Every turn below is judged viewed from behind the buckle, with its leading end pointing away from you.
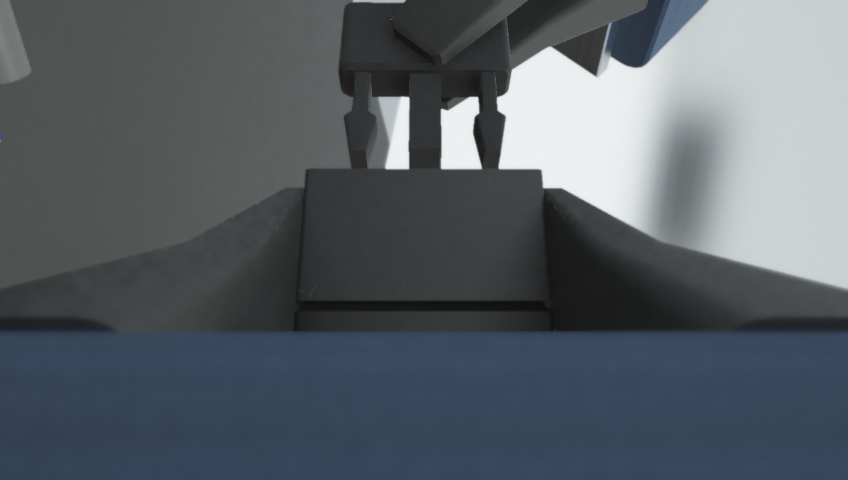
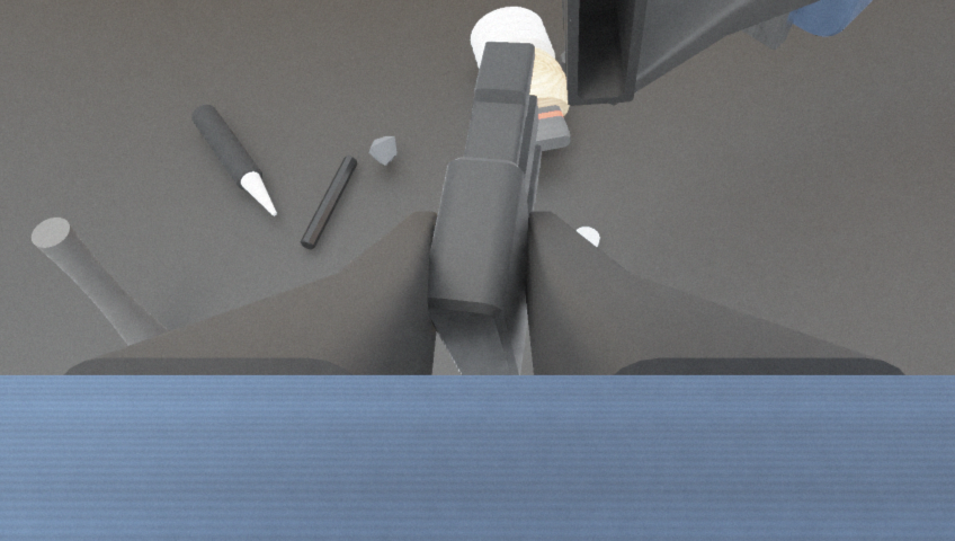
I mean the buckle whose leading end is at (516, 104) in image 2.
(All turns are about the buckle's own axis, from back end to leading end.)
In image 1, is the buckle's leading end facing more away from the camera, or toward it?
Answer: toward

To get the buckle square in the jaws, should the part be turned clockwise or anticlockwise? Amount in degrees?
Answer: clockwise, 6°

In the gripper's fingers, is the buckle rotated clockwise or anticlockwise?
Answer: anticlockwise
